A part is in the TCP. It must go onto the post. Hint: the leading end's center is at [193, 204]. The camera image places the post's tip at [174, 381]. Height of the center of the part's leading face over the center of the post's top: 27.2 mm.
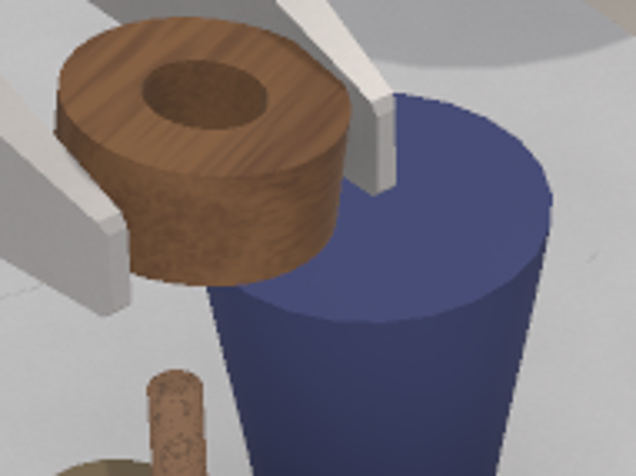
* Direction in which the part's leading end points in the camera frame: [-0.13, 0.82, 0.56]
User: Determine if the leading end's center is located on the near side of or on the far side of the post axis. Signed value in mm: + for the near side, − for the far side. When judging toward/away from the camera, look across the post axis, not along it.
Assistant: 3
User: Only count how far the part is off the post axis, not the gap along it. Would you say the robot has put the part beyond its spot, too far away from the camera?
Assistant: No
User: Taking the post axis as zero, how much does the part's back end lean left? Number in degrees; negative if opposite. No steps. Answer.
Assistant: -7
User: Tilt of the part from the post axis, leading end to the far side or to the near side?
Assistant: Near side
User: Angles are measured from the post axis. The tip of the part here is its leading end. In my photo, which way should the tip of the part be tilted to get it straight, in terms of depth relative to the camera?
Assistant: Away from the camera
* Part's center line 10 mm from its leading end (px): [202, 123]
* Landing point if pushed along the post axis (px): [203, 401]
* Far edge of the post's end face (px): [173, 369]
